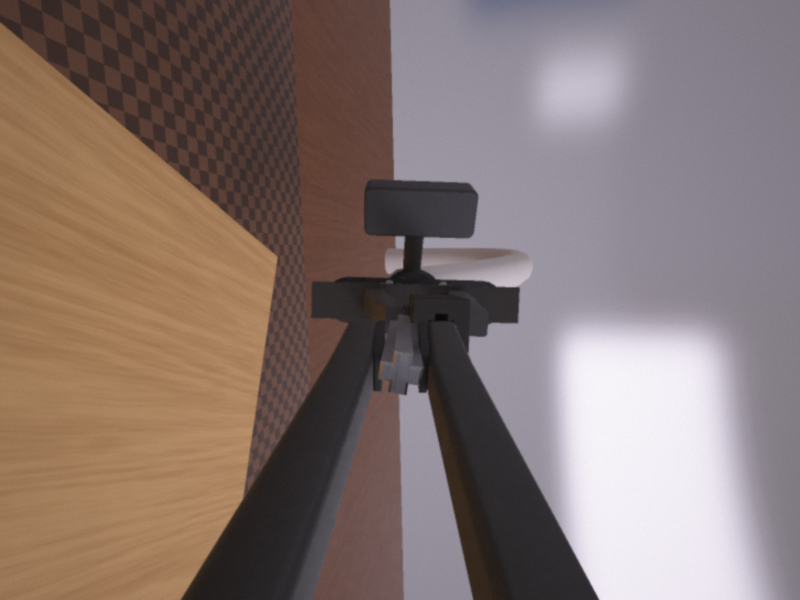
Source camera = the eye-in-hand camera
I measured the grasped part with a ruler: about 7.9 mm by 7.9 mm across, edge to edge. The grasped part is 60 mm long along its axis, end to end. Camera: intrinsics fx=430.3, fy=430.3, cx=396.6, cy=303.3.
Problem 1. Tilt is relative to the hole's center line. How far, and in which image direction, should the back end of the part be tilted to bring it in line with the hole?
2° to the right
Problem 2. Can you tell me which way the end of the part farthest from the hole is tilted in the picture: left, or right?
Left
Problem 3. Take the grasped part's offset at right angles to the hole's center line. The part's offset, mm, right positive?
-13.6 mm
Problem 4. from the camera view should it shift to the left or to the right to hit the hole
to the right
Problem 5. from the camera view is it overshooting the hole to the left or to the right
to the left
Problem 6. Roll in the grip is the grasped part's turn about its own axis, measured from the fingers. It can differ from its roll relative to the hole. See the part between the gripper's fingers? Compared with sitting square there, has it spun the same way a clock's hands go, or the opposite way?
It has spun the same way as a clock's hands, by 7°.
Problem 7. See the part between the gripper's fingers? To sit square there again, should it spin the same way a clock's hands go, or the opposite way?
It should spin the opposite way to a clock's hands, by 7°.
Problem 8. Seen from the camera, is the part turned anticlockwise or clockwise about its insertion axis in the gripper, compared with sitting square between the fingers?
Clockwise
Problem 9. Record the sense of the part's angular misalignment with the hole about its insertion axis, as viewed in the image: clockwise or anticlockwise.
clockwise
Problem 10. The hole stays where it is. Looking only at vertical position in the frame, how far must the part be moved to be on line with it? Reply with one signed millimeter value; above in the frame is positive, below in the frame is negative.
-1.0 mm
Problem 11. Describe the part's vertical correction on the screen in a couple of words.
Move it down
